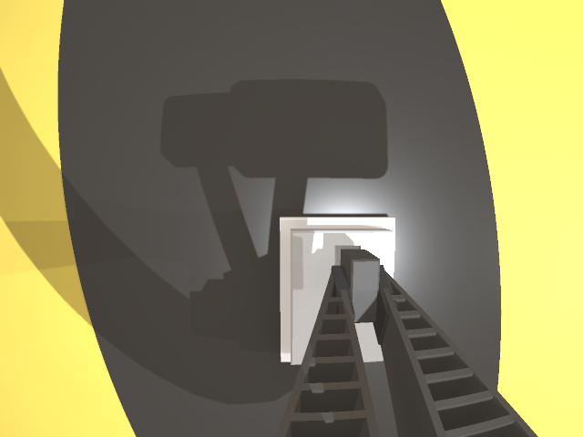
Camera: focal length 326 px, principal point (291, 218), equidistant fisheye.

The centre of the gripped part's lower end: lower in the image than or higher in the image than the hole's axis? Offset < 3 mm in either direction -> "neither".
neither
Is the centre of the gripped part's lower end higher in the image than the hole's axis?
yes
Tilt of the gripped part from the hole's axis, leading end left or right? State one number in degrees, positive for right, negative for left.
0
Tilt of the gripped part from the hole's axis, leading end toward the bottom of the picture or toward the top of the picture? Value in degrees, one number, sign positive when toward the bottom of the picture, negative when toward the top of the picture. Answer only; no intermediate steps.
0
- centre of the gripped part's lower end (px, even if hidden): (351, 276)
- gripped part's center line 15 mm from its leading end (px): (358, 284)
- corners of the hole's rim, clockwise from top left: (334, 245), (361, 245), (359, 298), (333, 299)
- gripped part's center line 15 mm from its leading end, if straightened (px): (358, 284)
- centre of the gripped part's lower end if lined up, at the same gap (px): (351, 278)
